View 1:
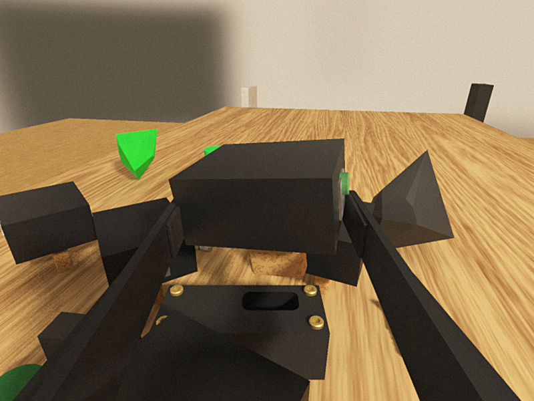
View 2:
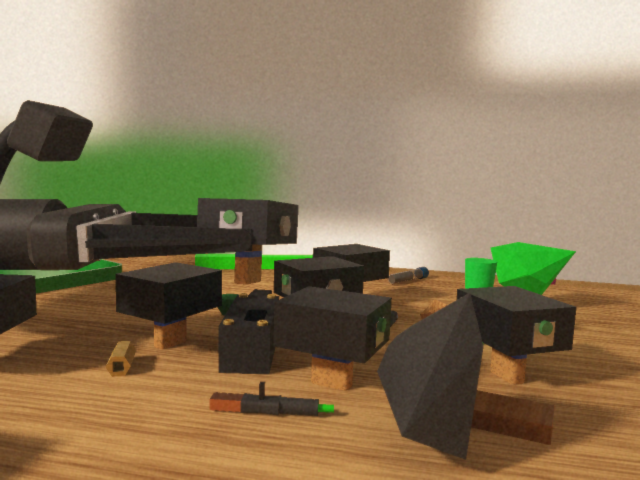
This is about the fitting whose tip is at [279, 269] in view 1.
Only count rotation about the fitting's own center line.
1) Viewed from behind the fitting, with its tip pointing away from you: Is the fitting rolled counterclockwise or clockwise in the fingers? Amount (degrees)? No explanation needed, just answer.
clockwise, 17 degrees
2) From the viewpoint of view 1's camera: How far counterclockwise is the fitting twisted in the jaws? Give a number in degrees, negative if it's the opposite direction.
-17
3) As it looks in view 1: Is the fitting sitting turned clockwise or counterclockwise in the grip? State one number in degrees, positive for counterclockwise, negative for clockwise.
-17
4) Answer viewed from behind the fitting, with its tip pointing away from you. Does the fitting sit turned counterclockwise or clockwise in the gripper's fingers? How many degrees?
clockwise, 17 degrees
